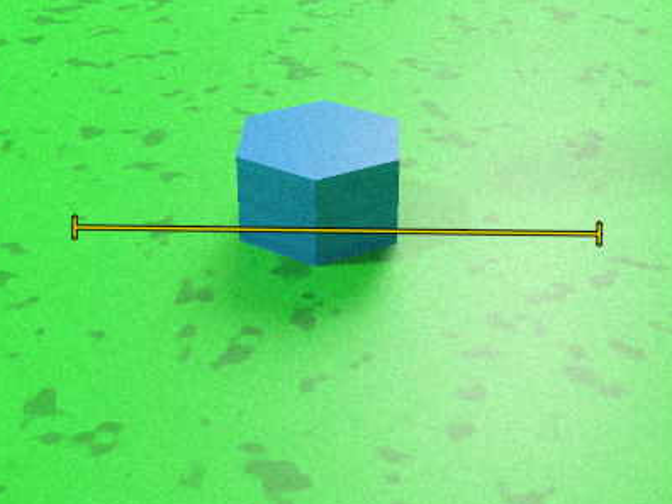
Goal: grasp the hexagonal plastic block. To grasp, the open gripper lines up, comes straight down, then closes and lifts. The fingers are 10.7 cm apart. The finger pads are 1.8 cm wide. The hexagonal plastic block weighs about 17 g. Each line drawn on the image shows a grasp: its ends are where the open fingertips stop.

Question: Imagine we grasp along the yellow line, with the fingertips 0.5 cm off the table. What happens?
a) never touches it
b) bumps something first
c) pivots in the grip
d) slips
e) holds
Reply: e
